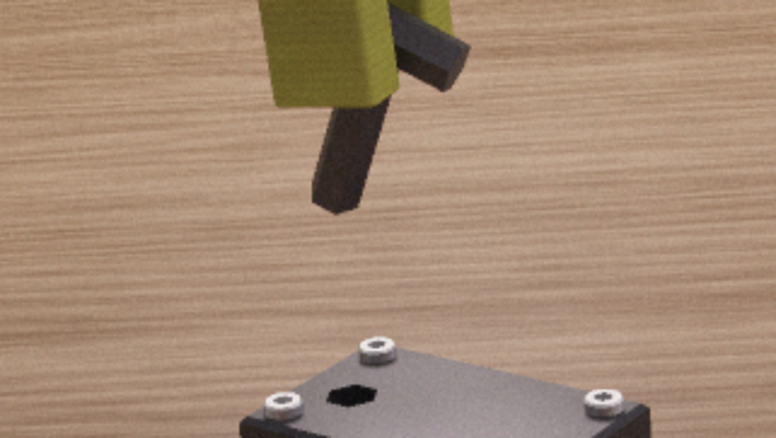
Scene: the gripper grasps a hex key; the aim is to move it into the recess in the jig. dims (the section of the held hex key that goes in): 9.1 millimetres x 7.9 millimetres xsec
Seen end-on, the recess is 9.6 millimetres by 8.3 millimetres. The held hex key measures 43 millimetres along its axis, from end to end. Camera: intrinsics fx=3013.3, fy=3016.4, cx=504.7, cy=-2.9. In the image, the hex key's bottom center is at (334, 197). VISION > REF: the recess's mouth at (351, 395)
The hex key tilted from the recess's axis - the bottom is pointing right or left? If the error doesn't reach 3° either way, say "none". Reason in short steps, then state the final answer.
Bottom at (334, 197)
30 mm back along its center line: (371, 70)
If it were straight, that would be at (319, 27)
The difference has a component of 47.1 px right
At about 6.15 px/mm, that's 47.1 / 6.15 = 7.7 mm
Its rear end leans asin(7.7 / 30) = 15° that way, so its bottom points left
So: left

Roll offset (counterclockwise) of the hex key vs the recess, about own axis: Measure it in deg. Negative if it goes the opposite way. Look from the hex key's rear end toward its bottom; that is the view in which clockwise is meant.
11

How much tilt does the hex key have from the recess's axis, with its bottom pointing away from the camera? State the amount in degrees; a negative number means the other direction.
26
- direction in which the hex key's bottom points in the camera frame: [-0.23, 0.73, 0.64]
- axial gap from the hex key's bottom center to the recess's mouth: 34.9 mm
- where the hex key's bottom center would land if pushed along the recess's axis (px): (350, 389)
